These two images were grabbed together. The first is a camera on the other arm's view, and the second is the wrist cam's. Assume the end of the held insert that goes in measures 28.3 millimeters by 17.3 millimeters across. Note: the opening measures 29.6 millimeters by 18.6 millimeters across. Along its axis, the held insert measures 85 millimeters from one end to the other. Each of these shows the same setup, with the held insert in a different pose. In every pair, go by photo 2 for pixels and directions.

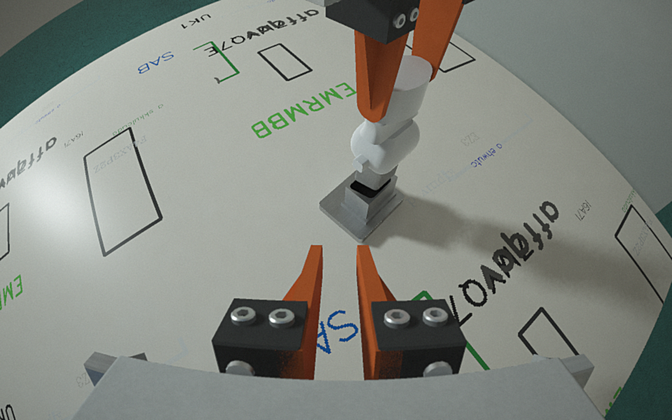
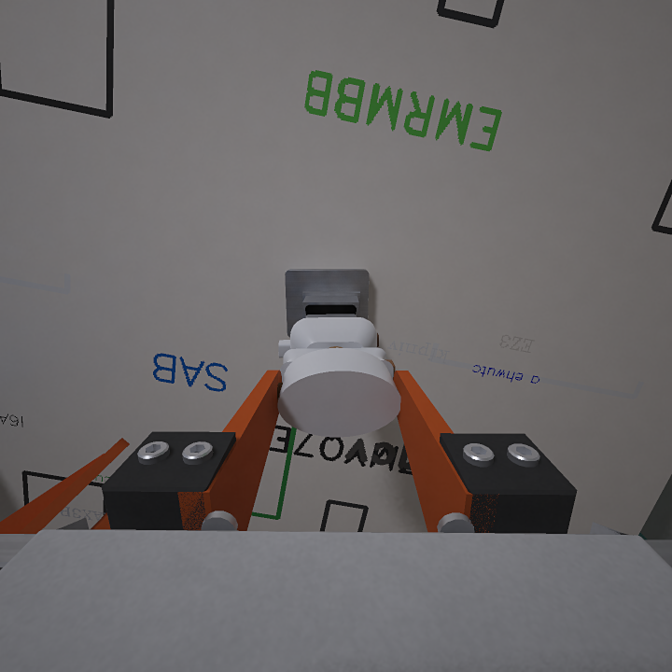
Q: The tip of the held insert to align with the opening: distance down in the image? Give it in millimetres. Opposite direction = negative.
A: -2.3

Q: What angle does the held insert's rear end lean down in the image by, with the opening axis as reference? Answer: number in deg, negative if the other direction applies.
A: 1
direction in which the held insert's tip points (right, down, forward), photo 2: [-0.04, -0.30, 0.95]

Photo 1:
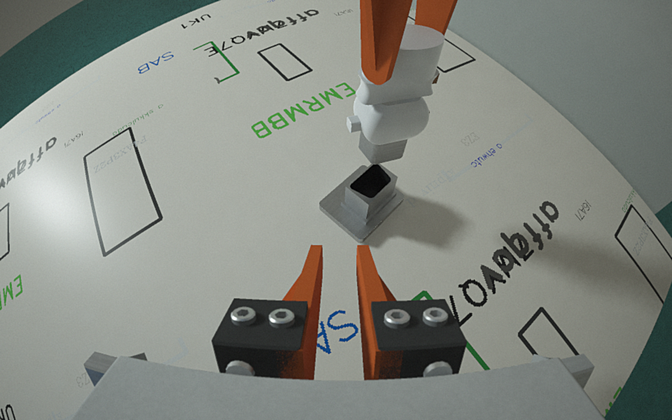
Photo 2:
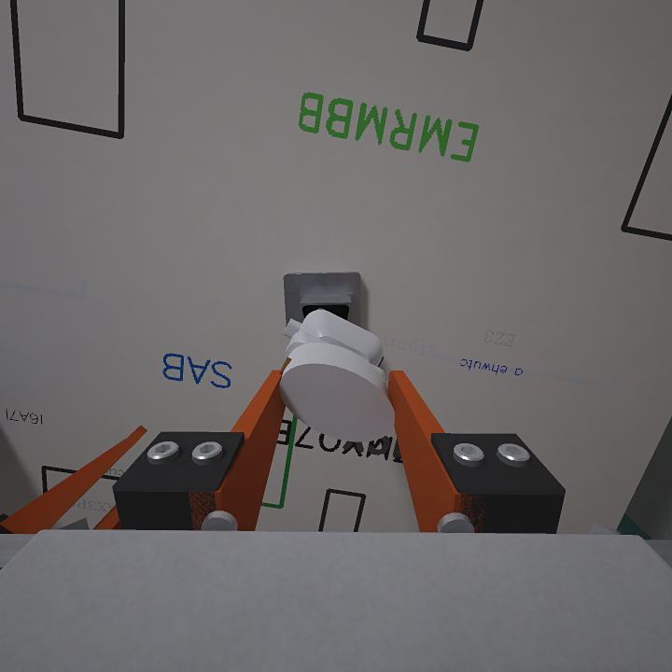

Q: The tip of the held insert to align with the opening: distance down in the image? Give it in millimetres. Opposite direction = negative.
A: 0.0

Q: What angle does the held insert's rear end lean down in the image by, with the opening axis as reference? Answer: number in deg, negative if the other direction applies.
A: 0
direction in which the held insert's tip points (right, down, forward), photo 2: [-0.01, -0.28, 0.96]

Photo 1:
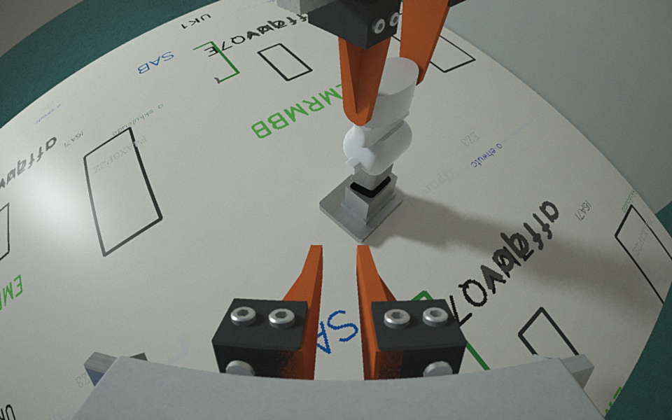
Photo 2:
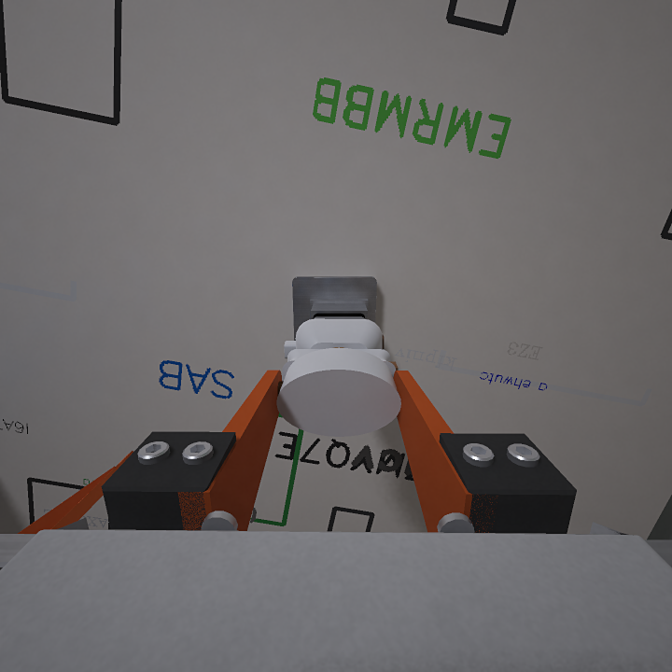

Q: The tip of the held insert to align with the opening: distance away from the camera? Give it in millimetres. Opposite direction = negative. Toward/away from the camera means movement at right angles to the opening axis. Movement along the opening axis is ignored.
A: 0.6

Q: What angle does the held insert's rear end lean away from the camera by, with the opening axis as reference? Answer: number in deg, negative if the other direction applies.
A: 0
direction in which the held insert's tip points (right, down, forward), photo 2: [0.02, -0.28, 0.96]

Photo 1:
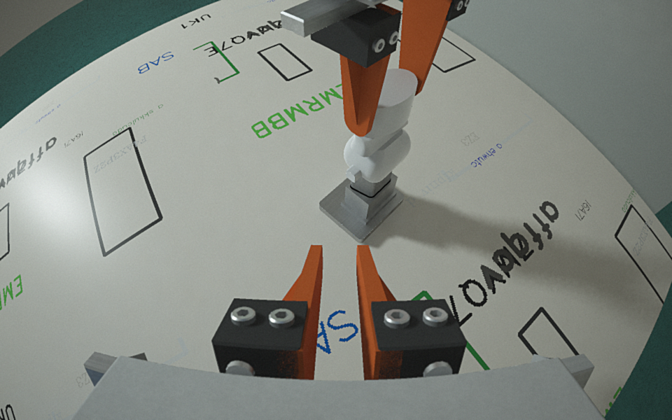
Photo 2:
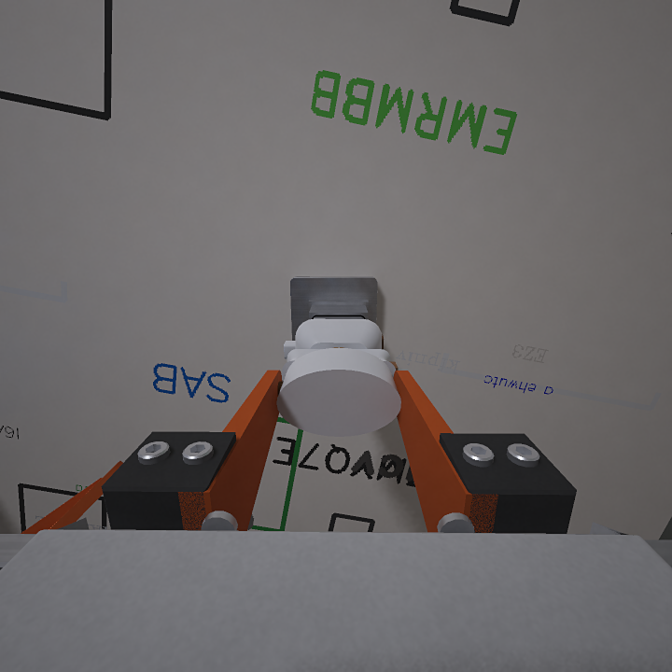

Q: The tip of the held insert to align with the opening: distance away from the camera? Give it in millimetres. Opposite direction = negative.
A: 0.0

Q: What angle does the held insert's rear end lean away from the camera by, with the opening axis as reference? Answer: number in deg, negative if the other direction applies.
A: 0
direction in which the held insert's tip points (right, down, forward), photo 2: [0.01, -0.28, 0.96]

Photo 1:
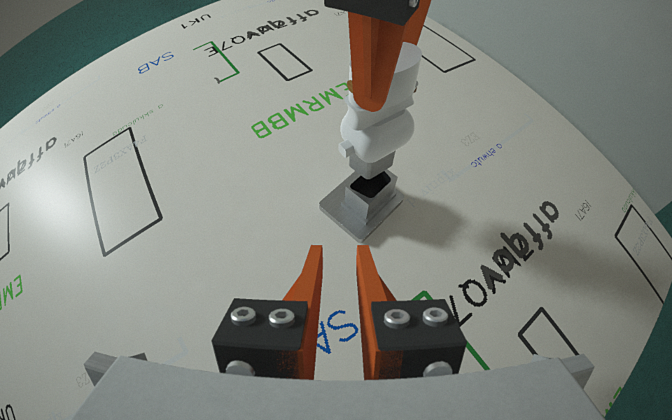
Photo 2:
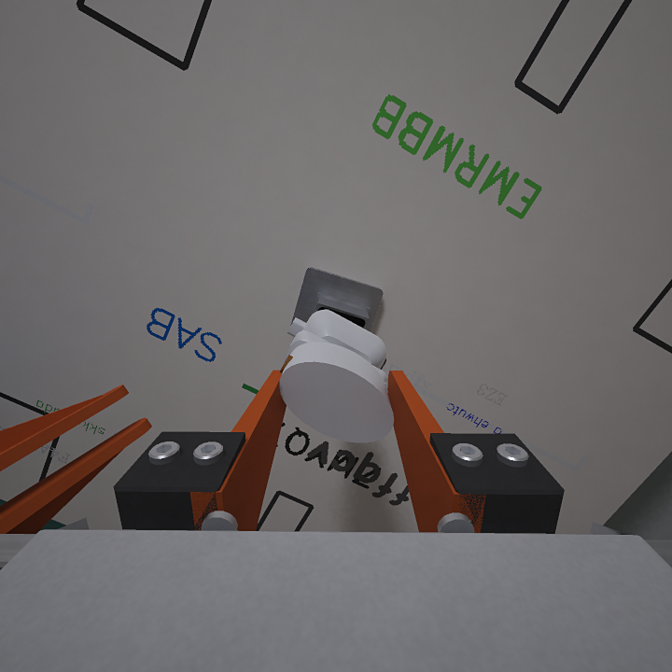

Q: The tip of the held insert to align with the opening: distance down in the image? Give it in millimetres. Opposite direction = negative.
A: 1.9

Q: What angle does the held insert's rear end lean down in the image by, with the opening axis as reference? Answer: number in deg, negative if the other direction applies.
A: 0
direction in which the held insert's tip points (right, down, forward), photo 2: [0.03, -0.27, 0.96]

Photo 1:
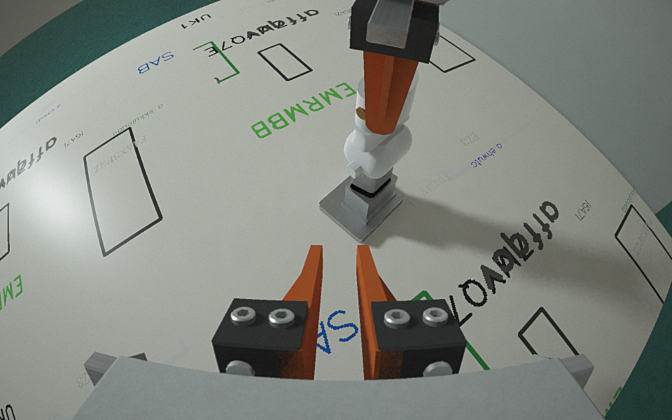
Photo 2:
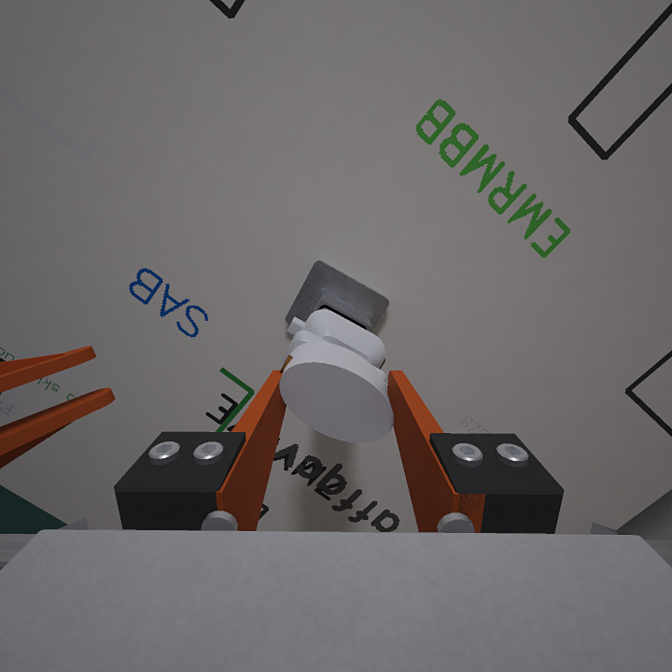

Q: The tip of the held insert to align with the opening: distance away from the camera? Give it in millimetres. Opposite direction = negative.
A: -0.1

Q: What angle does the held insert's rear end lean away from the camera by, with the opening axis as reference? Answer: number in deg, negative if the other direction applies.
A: 0
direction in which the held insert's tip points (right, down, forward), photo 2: [0.02, -0.28, 0.96]
